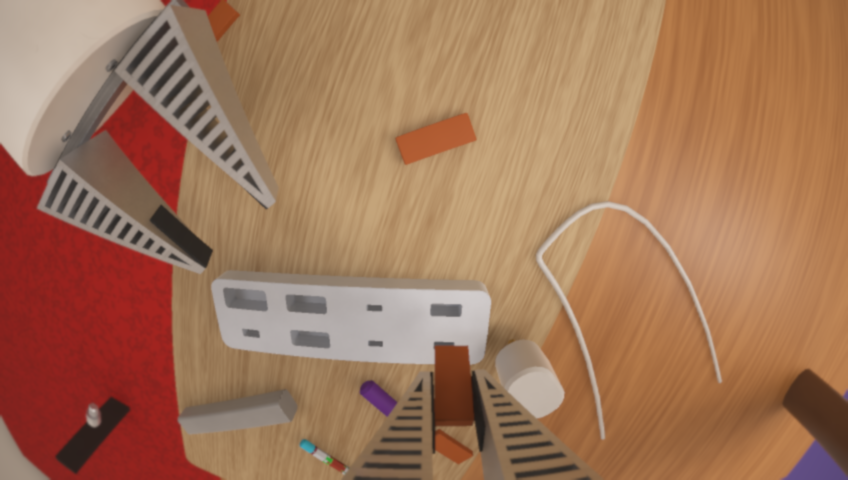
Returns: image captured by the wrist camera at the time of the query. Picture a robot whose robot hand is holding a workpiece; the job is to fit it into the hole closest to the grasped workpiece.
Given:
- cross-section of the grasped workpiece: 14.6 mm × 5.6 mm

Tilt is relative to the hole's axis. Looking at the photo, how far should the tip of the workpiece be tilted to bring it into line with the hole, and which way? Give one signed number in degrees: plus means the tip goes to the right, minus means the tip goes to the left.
-3°
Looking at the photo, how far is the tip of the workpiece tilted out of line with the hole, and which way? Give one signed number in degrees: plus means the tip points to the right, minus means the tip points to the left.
3°
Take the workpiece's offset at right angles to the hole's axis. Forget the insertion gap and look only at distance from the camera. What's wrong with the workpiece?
Too far from the camera.
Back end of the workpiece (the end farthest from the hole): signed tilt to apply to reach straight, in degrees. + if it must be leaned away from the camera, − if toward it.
-16°
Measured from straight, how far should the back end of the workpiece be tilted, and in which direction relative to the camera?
16°, toward the camera
